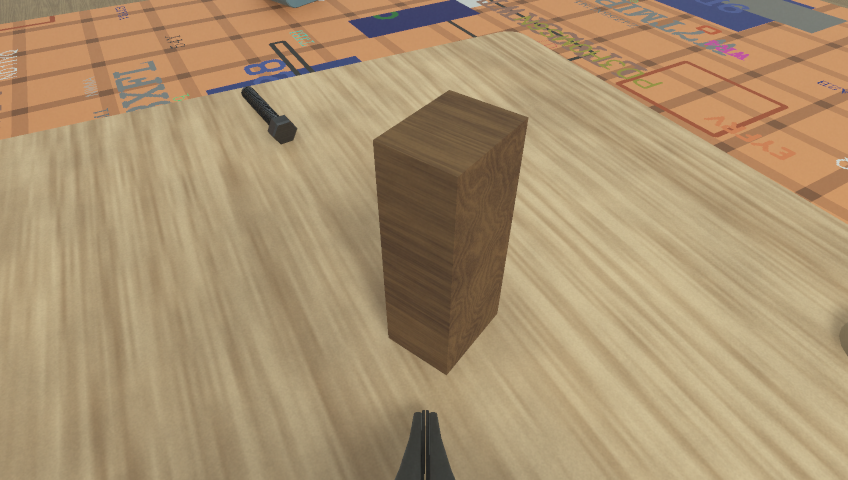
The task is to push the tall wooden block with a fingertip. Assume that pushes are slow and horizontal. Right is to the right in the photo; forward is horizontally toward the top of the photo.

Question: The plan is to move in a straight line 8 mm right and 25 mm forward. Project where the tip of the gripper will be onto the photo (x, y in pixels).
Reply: (449, 350)

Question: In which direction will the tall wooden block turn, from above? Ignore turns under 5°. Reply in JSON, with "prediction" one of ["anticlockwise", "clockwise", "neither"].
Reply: {"prediction": "anticlockwise"}

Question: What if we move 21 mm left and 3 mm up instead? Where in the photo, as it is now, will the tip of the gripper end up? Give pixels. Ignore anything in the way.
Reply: (353, 415)

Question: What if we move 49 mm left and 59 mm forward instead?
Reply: (297, 274)
